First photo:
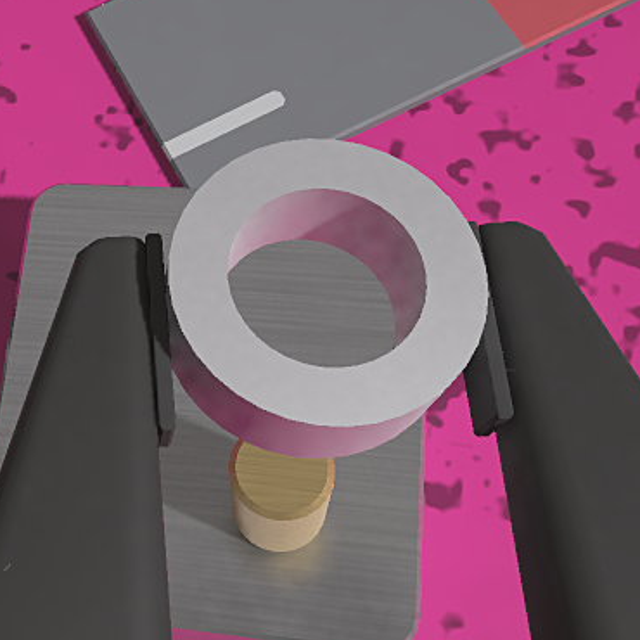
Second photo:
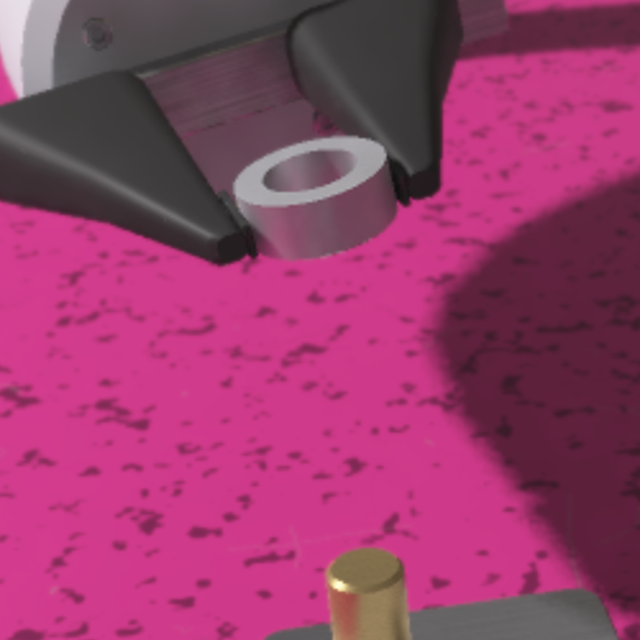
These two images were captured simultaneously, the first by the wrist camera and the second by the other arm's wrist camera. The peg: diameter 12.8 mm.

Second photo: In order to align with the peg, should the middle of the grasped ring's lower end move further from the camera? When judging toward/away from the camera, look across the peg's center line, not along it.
No
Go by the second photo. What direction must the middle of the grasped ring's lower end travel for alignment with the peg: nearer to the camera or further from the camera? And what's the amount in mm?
2.8 mm nearer
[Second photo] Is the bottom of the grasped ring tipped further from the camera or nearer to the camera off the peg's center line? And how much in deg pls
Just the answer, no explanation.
2 degrees further
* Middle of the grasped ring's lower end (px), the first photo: [304, 320]
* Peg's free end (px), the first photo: [281, 467]
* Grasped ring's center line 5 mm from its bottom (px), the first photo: [317, 294]
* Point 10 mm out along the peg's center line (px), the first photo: [283, 445]
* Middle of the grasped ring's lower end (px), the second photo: [323, 224]
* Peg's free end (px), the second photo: [364, 566]
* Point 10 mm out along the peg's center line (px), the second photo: [359, 513]
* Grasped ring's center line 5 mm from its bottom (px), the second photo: [315, 192]
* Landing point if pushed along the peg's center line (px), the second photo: [357, 557]
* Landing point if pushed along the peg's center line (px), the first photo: [286, 491]
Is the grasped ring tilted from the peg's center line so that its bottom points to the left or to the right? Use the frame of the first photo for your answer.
Left
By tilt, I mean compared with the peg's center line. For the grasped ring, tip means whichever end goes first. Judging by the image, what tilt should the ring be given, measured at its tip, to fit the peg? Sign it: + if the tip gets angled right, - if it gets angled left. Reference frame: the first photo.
8°
